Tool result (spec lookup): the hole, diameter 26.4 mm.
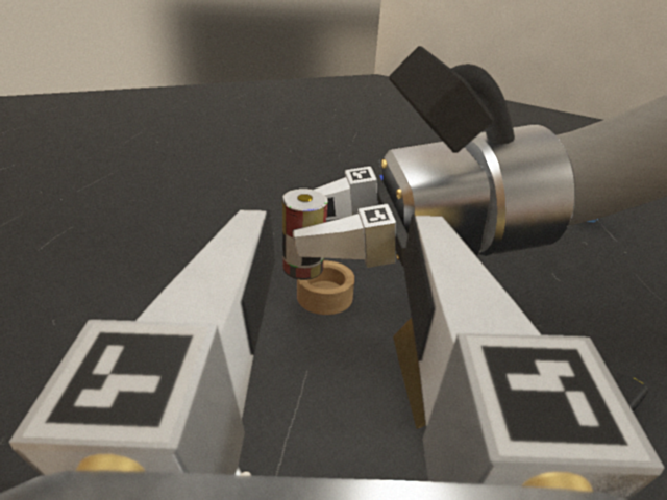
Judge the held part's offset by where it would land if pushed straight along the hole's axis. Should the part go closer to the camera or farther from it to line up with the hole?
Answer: Farther
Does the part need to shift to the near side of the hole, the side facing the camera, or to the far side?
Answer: far
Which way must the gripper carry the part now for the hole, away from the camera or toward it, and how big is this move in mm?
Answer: Away from the camera, 3.5 mm.
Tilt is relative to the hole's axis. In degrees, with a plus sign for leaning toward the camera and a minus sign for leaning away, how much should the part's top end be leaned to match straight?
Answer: -4°
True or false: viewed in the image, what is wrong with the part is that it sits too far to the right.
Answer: False
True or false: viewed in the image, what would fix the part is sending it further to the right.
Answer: True
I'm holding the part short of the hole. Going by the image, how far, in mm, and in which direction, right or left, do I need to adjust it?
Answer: 15.1 mm, right
